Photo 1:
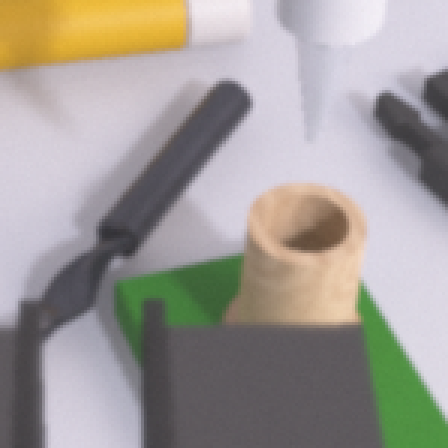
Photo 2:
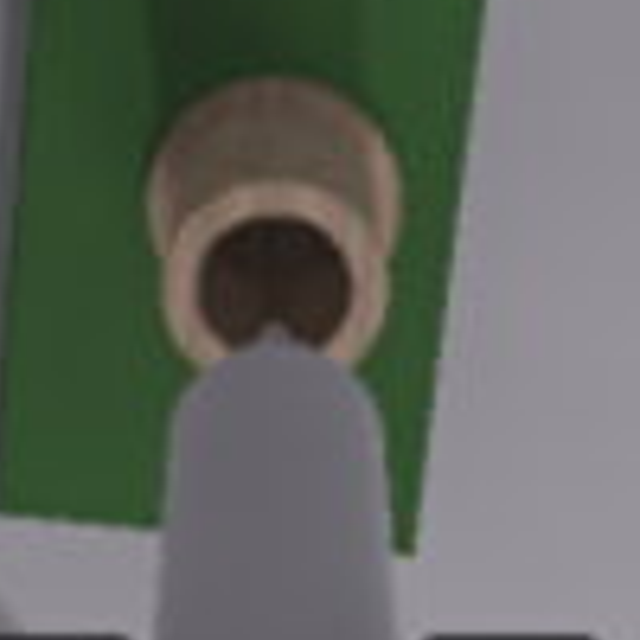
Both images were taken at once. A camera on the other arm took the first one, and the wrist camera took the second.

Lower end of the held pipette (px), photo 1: (312, 139)
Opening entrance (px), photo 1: (306, 223)
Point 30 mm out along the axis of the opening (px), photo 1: (327, 67)
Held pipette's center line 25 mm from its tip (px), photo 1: (330, 1)
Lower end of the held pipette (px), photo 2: (275, 334)
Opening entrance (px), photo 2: (274, 289)
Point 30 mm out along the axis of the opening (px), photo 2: (274, 421)
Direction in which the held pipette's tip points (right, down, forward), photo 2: [0.00, -0.32, 0.95]
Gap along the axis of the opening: 15.4 mm
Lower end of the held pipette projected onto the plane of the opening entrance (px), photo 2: (275, 271)
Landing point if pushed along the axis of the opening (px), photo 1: (302, 216)
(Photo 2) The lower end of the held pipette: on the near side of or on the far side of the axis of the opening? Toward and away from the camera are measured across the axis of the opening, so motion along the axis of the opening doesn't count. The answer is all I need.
Near side
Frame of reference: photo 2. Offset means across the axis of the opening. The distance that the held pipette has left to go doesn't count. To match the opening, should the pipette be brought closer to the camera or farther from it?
Farther
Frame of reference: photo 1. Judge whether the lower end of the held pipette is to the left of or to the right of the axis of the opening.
Left
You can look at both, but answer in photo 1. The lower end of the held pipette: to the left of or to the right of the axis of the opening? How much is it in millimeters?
Left, 0.8 mm
